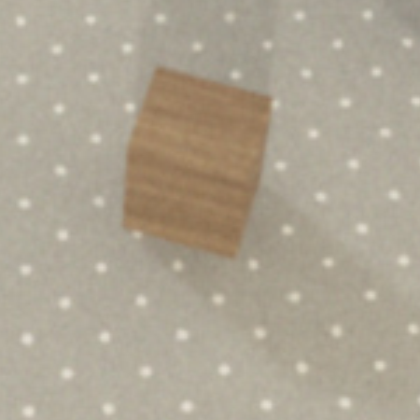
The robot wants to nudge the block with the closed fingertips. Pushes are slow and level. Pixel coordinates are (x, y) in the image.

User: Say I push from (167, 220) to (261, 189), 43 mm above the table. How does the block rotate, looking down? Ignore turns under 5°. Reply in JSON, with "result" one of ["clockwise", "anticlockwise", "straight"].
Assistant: {"result": "anticlockwise"}
